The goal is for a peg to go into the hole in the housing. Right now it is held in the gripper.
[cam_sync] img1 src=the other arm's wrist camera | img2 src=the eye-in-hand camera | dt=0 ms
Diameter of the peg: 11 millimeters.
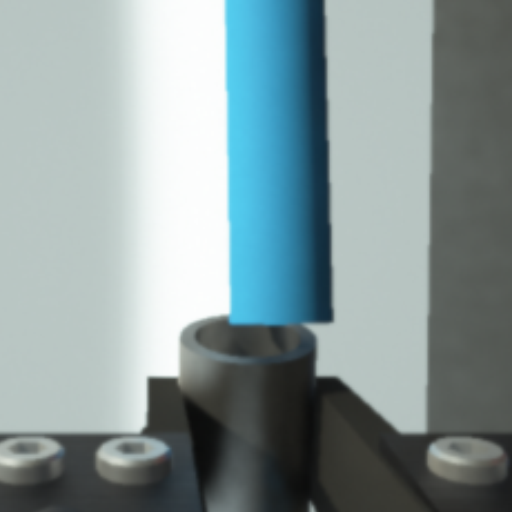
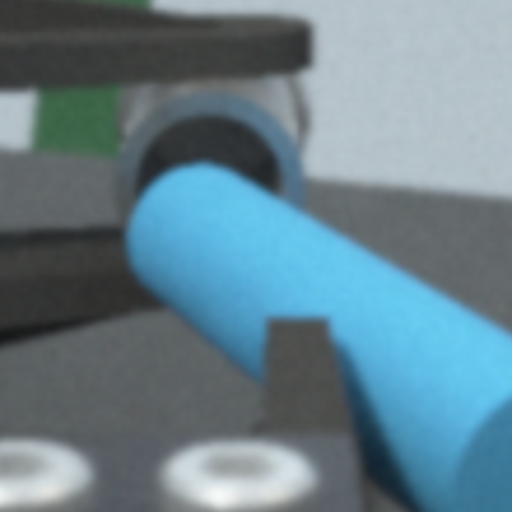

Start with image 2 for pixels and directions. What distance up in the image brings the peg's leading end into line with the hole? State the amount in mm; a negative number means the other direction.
3.5
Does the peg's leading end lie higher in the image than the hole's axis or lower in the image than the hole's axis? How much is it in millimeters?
Lower, 3.5 mm
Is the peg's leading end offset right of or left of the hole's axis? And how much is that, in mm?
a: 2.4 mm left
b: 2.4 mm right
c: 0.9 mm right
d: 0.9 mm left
d
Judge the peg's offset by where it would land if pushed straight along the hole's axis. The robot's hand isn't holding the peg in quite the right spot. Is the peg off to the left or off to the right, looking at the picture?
It's off to the left.
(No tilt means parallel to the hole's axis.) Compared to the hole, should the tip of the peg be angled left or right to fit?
Right.
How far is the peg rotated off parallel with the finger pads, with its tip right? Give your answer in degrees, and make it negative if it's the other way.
-19
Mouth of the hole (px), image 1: [247, 336]
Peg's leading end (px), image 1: [281, 322]
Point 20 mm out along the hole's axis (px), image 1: [251, 155]
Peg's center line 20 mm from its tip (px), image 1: [277, 138]
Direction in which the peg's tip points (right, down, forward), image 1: [0.01, 1.00, -0.09]
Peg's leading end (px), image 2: [197, 236]
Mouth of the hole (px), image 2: [209, 186]
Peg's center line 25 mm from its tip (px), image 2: [315, 320]
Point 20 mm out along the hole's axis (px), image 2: [205, 250]
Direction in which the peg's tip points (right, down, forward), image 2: [-0.34, -0.10, 0.93]
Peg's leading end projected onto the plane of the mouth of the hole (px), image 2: [198, 230]
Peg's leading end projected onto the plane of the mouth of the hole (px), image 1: [280, 339]
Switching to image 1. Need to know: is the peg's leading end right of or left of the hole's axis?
Right
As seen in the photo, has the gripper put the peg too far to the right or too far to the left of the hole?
It has put it too far to the right.
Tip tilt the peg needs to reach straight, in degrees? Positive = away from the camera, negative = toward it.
+19°
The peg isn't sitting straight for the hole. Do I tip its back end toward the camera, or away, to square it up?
Toward
